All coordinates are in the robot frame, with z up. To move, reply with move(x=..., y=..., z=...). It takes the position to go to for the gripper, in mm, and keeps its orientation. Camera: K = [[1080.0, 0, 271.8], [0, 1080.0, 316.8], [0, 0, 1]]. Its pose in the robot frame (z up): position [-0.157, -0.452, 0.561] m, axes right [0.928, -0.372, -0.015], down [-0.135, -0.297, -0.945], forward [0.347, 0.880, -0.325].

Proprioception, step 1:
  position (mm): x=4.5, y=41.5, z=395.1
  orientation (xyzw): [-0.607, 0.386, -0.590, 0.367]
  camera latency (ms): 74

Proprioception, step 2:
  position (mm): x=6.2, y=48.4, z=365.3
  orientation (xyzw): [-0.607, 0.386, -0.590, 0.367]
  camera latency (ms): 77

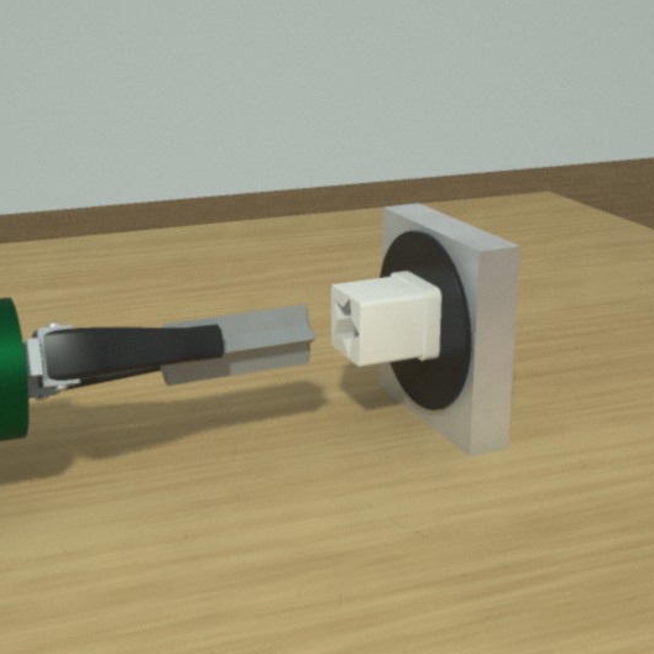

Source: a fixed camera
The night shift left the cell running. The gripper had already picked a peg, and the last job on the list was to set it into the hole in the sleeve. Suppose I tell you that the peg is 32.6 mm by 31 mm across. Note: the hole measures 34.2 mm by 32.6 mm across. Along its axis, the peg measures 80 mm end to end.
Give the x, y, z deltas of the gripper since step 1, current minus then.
x=1.7, y=6.9, z=-29.8
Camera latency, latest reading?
77 ms
